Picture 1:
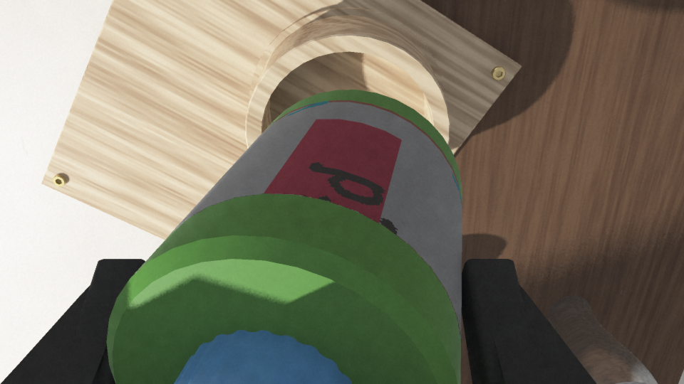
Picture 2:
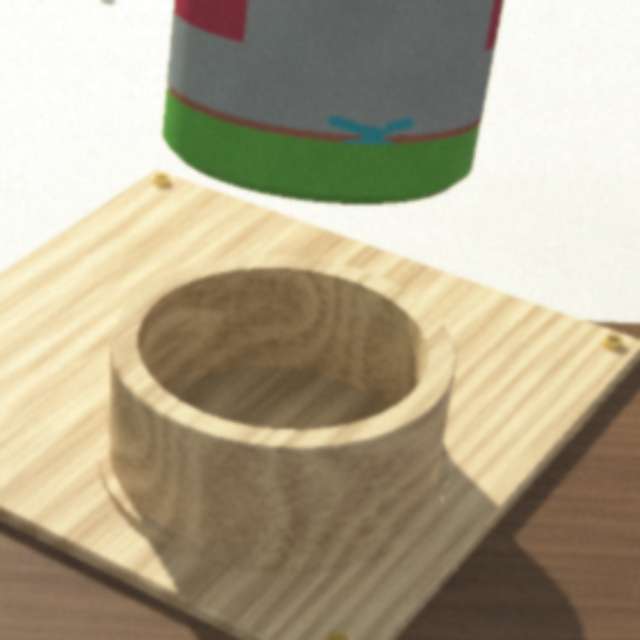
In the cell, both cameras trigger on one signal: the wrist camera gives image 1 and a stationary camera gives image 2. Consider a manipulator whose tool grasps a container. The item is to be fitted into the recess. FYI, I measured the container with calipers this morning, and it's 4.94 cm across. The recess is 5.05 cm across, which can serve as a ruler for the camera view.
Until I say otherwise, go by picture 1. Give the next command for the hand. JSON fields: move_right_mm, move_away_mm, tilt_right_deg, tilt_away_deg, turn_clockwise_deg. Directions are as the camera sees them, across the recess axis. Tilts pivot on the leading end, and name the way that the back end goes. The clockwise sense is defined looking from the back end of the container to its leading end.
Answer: {"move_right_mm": -1.5, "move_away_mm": 2.4, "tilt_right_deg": 11, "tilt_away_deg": 3, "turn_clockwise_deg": 0}
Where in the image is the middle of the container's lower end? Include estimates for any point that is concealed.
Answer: (354, 189)
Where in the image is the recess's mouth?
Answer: (347, 137)
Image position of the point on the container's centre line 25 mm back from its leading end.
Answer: (333, 244)
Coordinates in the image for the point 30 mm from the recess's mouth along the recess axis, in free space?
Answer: (348, 186)
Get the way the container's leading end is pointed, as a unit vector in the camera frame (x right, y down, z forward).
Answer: [0.19, -0.44, 0.88]
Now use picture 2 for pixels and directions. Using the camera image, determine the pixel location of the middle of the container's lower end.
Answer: (314, 158)
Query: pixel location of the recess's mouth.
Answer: (282, 343)
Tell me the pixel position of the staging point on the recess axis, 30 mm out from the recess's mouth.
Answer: (296, 188)
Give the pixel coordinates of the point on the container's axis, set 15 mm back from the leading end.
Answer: (327, 63)
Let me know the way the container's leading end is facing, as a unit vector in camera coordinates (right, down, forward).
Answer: [-0.07, 0.86, 0.50]
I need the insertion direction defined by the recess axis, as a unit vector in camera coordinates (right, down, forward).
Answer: [-0.01, 0.76, 0.65]
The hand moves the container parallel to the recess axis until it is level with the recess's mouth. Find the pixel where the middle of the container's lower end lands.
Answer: (296, 348)
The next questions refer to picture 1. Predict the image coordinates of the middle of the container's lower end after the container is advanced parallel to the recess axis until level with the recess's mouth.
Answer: (352, 129)
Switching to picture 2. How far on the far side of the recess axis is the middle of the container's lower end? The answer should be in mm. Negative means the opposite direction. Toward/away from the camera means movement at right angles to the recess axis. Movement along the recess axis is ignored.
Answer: -1.3
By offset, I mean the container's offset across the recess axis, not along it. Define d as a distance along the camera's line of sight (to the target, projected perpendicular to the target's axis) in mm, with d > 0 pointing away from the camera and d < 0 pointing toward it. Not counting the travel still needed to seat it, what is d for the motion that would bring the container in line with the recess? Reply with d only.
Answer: 1.3
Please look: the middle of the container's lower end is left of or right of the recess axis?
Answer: Right
